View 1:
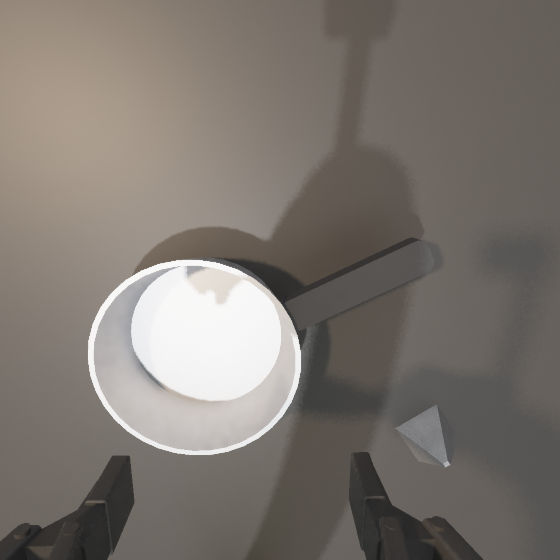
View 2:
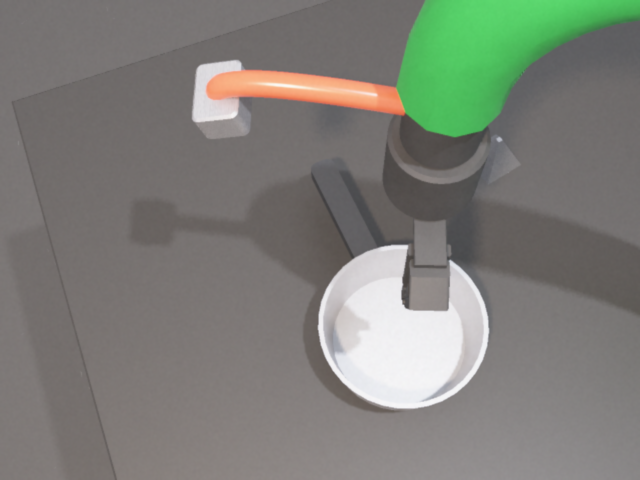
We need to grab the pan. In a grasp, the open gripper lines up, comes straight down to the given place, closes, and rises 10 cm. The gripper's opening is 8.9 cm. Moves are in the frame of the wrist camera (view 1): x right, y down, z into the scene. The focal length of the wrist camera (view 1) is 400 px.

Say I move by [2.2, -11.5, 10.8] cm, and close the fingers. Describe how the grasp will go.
The fingers miss it, and close on air.

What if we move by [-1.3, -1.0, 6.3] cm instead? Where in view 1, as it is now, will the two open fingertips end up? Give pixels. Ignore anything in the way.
[150, 406] and [306, 405]

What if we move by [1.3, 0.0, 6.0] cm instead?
[195, 425] and [354, 424]

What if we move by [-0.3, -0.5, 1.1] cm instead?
[134, 456] and [337, 453]
